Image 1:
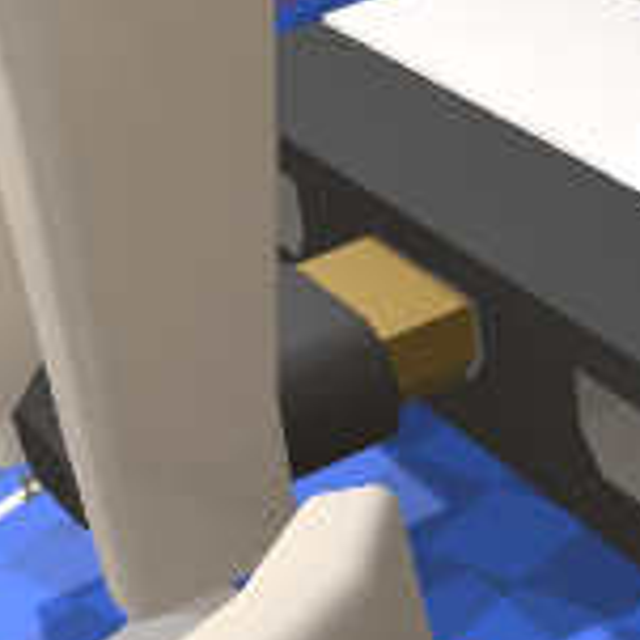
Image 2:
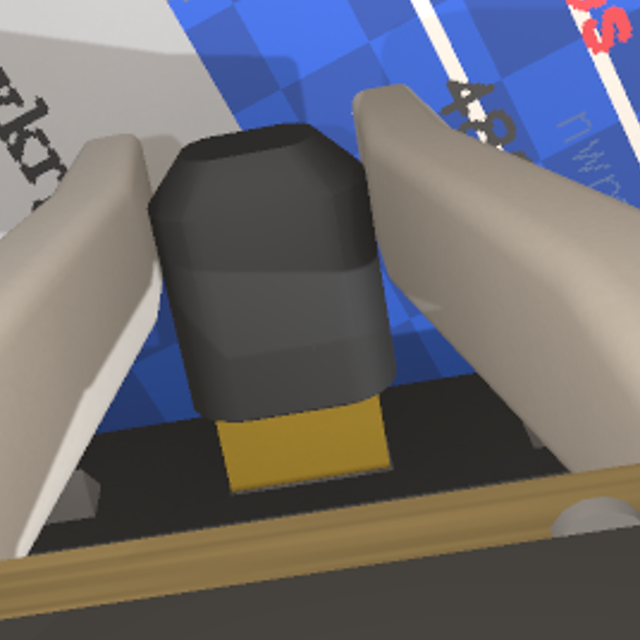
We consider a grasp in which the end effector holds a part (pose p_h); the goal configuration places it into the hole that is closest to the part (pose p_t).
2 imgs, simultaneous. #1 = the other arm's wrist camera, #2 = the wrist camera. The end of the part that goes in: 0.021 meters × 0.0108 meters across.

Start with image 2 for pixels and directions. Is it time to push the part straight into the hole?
Yes. It's lined up and straight, so slide it straight in.
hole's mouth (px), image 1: [428, 311]
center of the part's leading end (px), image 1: [426, 310]
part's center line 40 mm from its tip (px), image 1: [101, 447]
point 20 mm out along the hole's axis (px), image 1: [272, 376]
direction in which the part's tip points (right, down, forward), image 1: [0.81, -0.41, 0.42]
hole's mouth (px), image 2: [308, 457]
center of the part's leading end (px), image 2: [308, 457]
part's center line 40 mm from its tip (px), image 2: [254, 185]
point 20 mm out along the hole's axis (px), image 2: [283, 328]
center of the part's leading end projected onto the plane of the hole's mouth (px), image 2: [308, 458]
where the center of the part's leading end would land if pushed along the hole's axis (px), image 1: [428, 309]
